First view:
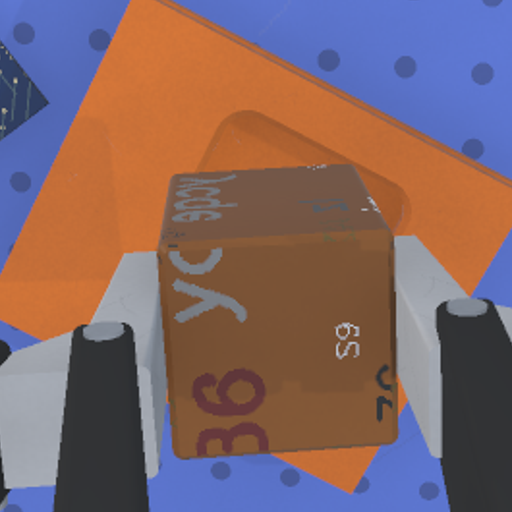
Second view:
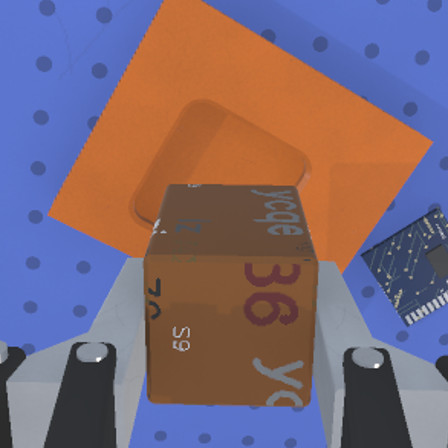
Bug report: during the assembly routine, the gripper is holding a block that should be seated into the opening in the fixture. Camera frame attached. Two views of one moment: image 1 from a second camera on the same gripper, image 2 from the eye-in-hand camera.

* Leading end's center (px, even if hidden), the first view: (267, 256)
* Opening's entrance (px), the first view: (279, 240)
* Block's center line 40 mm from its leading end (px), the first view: (281, 347)
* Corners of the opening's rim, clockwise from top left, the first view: (235, 107), (414, 200), (319, 365), (147, 278)
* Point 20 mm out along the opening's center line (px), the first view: (273, 271)
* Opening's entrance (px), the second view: (220, 189)
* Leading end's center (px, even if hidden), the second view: (231, 244)
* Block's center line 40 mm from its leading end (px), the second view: (229, 334)
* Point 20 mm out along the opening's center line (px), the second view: (227, 216)
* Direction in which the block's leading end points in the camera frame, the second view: [0.02, -0.30, 0.95]
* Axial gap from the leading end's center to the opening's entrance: 26 mm
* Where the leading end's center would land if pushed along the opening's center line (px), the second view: (221, 204)
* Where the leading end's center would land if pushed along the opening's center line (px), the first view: (275, 216)

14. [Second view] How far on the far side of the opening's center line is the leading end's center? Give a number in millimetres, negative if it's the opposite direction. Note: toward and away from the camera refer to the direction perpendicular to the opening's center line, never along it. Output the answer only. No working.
5

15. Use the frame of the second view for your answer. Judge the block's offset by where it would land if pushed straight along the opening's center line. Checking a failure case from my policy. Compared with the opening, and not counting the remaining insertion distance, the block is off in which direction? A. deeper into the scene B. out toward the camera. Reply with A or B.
A

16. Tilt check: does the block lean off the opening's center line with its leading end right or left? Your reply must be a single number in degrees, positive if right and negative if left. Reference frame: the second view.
6

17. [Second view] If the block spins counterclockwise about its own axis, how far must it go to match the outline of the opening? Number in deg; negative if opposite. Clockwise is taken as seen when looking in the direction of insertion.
-30

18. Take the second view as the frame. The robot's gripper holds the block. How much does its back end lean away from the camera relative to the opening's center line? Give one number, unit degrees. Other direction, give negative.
-2

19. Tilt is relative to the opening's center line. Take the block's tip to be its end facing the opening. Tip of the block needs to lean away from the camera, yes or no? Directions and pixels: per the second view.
No
